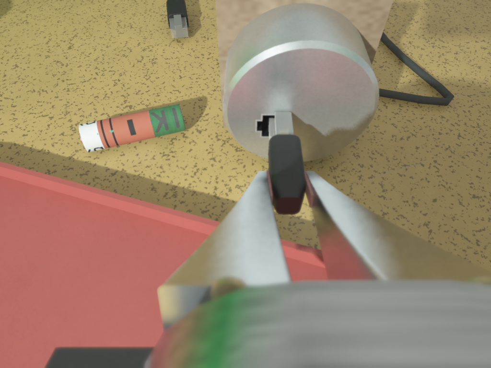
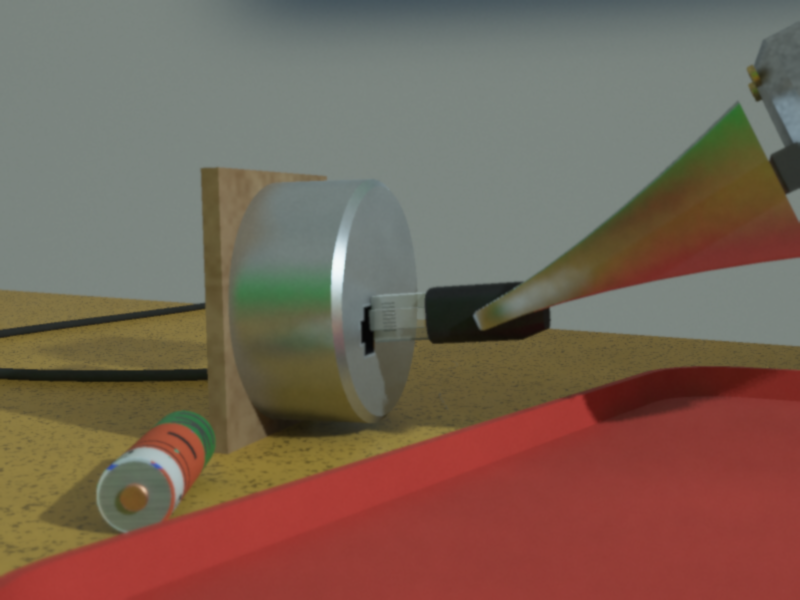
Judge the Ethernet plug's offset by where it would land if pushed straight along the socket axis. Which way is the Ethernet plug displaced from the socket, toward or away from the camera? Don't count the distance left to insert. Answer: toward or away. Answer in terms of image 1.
toward
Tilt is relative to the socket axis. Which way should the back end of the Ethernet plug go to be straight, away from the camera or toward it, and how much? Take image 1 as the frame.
Away from the camera, 3 degrees.
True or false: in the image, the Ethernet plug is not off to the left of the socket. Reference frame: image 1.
True
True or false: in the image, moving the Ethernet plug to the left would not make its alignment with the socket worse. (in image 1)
True
